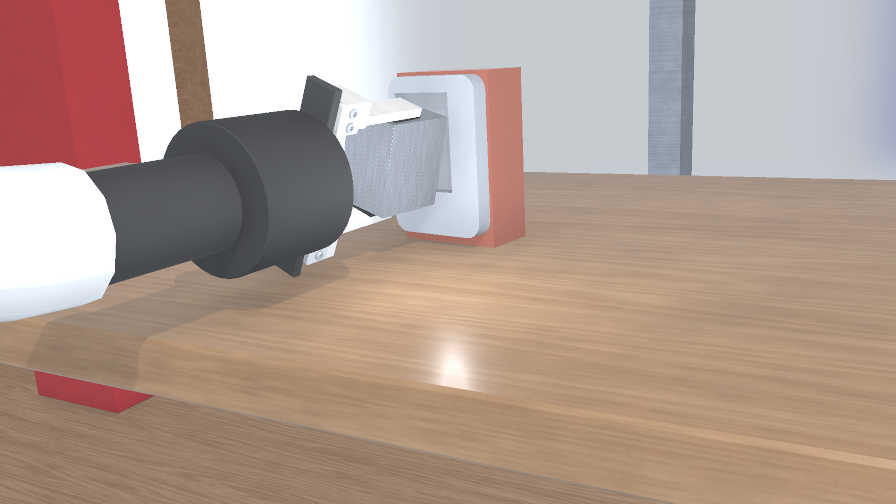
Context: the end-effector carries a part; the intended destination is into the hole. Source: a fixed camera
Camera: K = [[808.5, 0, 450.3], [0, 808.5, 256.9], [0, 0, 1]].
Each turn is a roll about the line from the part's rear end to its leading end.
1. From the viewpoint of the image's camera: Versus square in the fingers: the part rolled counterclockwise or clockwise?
counterclockwise

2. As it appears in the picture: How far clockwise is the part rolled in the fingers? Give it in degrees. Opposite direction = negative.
-8

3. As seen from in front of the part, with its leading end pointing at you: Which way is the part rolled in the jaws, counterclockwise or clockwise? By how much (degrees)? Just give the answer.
clockwise, 8 degrees
